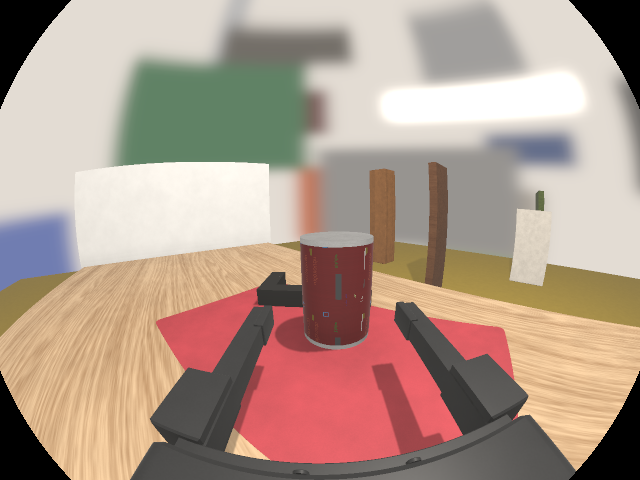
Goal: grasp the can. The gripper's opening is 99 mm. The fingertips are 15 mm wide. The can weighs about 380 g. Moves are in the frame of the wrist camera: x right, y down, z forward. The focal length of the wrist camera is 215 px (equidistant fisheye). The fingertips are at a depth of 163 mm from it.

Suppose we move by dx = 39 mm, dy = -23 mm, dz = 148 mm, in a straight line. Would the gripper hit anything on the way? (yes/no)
yes

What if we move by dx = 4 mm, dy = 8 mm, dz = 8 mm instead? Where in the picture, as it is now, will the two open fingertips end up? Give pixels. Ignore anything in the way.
(280, 320) and (395, 316)

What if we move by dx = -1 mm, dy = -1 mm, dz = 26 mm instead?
(278, 304) and (384, 302)
